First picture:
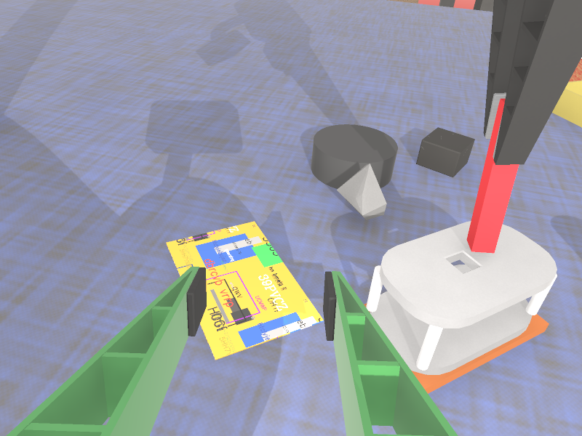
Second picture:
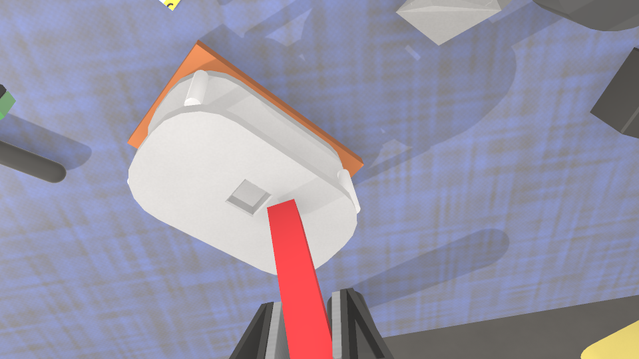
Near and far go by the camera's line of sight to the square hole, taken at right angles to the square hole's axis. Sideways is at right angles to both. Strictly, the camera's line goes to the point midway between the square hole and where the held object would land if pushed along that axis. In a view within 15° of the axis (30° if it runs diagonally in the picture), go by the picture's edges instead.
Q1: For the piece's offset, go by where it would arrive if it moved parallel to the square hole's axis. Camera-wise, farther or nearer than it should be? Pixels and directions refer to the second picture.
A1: Farther
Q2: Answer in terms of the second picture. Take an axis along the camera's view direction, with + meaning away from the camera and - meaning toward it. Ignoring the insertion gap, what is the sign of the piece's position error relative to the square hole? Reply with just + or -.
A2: +
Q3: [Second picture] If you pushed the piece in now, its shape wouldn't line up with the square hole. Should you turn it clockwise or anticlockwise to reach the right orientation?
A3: Turn it anticlockwise.
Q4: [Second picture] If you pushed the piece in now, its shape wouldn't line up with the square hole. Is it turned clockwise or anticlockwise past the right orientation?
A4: It's turned clockwise past it.
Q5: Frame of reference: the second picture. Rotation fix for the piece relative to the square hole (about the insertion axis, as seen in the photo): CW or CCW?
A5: CCW
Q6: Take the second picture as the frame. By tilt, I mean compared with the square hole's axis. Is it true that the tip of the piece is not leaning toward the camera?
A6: Yes
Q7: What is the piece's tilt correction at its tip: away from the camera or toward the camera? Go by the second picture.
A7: The tip needs 5.1° toward the camera.
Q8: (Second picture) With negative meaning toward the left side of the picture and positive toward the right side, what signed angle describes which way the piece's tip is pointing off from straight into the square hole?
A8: -3.8°
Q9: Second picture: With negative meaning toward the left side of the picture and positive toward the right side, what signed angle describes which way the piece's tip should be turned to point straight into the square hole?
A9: +3.8°
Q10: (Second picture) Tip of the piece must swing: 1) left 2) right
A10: 2
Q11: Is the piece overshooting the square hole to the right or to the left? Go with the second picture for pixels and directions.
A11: right
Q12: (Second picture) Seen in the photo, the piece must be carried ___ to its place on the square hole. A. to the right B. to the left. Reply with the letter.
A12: B
